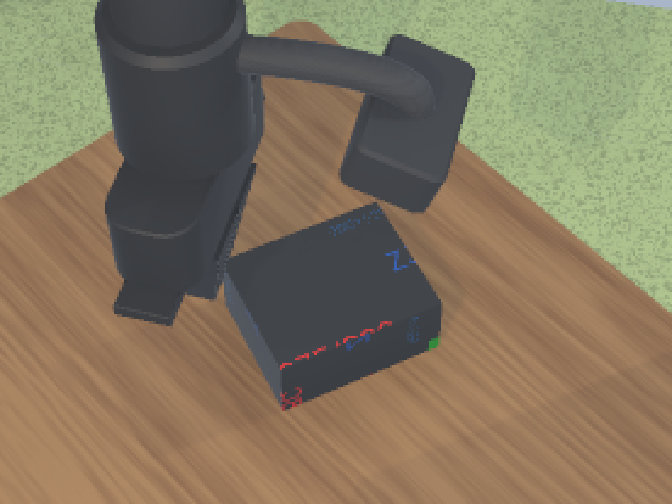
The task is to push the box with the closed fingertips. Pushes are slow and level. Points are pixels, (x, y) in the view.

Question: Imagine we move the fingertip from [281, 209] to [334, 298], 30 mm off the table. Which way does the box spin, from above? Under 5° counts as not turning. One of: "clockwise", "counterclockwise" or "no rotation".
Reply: no rotation
